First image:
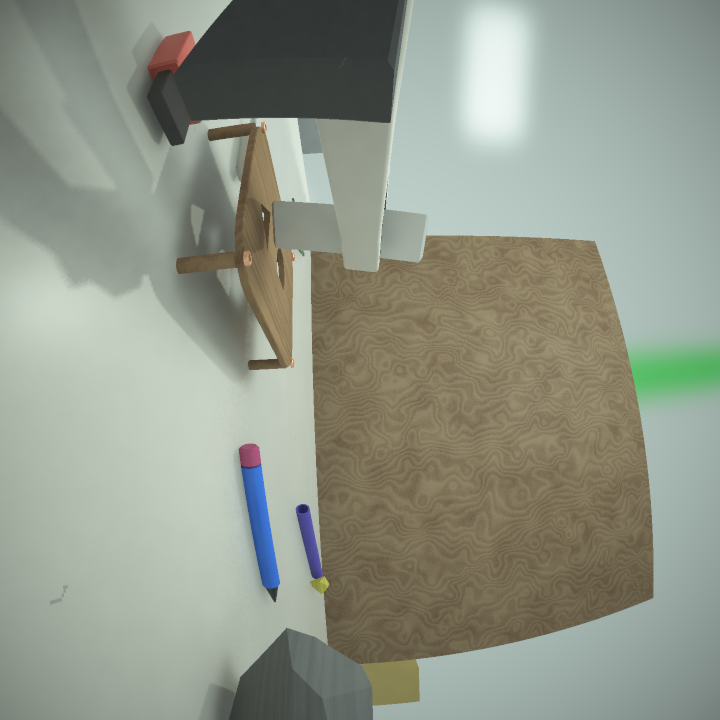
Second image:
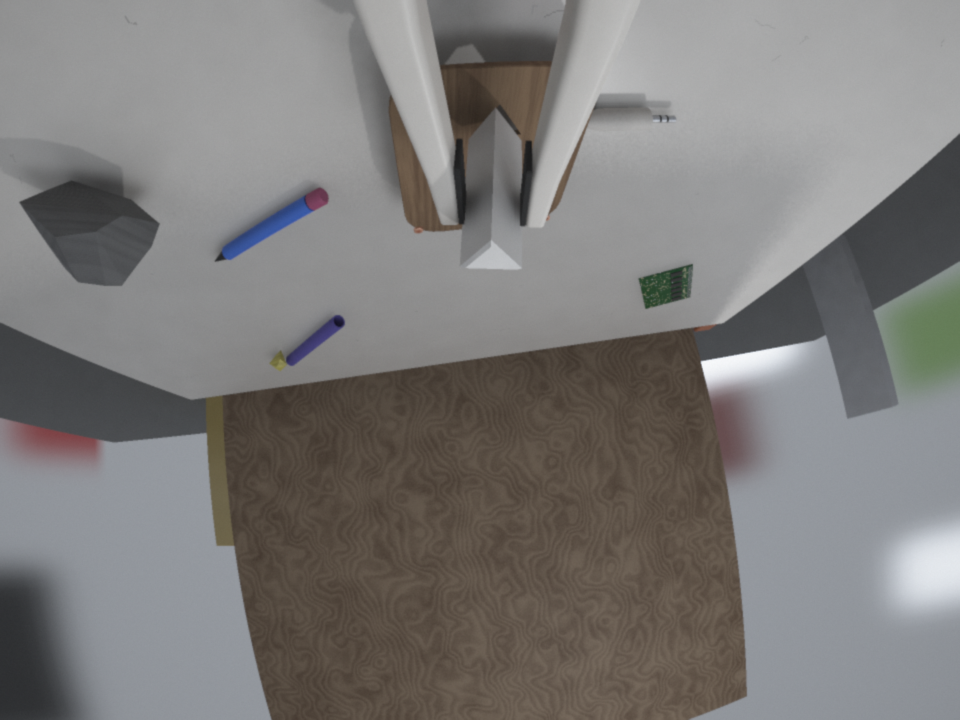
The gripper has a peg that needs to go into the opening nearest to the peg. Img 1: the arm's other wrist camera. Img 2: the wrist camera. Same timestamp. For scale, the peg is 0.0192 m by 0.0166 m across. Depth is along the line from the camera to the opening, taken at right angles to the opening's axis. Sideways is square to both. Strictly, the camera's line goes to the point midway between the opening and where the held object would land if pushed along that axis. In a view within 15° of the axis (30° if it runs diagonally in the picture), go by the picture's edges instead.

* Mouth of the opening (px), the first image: (266, 222)
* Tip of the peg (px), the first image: (276, 218)
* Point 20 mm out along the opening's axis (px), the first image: (318, 218)
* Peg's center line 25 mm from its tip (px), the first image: (342, 223)
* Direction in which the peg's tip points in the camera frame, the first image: [-0.99, -0.12, 0.04]
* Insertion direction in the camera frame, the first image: [-1.00, 0.05, -0.03]
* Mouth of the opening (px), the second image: (497, 125)
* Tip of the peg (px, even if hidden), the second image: (495, 127)
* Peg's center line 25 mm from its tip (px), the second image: (493, 181)
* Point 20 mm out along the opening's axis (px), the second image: (506, 166)
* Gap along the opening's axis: 4.5 mm
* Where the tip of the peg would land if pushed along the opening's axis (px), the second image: (493, 119)
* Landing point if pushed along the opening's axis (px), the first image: (264, 219)
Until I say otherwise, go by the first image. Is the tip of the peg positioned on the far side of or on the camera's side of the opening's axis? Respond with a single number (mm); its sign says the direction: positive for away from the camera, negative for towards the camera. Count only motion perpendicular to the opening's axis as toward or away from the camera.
-4.0
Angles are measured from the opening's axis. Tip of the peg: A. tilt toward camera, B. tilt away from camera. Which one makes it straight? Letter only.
A
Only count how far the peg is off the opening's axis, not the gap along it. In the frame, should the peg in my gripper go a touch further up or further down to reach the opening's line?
down
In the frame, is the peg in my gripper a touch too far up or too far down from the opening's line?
up
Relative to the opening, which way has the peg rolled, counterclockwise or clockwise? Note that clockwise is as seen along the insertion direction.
Counterclockwise
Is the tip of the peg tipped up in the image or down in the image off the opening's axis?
Up
